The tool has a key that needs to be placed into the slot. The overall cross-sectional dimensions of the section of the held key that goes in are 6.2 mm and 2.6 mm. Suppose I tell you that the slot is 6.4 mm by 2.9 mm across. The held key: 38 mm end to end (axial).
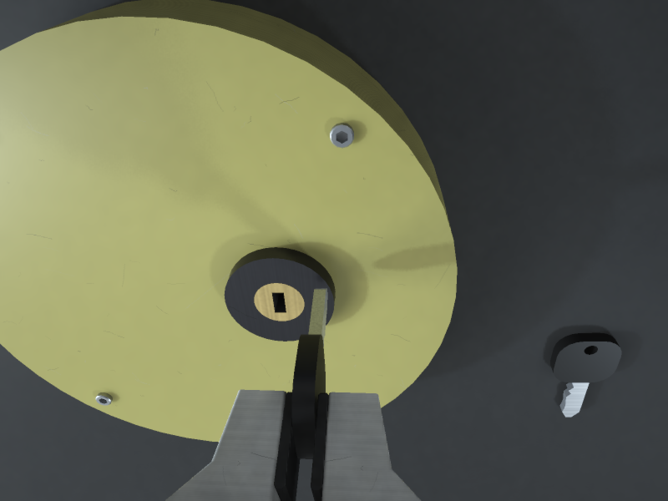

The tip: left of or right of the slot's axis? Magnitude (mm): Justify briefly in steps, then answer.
Tip at (321, 291), slot at (279, 302)
Gap along the axis ≈ 2.5 mm
Pushed straight in, it lands at (322, 284)
Its miss has a component of 39.5 px right
Scale that way ≈ 4.22 px/mm
Offset = 39.5 / 4.22 = 9.4 mm
Final answer: 9.4 mm right
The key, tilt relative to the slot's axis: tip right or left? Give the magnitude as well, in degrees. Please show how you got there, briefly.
Tip at (321, 291)
30 mm back along its center line: (310, 400)
If it were straight, that would be at (308, 400)
The difference has a component of 1.8 px right
At about 5.6 px/mm, that's 1.8 / 5.6 = 0.3 mm
Its back end leans asin(0.3 / 30) = 1° that way, so its tip points left
Final answer: 1 deg left
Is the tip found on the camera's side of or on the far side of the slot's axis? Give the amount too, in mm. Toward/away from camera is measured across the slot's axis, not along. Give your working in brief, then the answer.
Tip at (321, 291), slot at (279, 302)
Gap along the axis ≈ 2.5 mm
Pushed straight in, it lands at (322, 284)
Its miss has a component of 25.3 px towards the camera
Scale that way ≈ 3.18 px/mm
Offset = 25.3 / 3.18 = 8.0 mm
Final answer: 8.0 mm to the camera's side
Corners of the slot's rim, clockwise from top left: (271, 292), (283, 292), (286, 312), (274, 312)
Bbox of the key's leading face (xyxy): [315, 288, 327, 294]
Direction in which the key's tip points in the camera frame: [0.05, -0.58, 0.81]
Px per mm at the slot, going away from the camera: 3.1
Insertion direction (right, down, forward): [0.06, -0.58, 0.81]
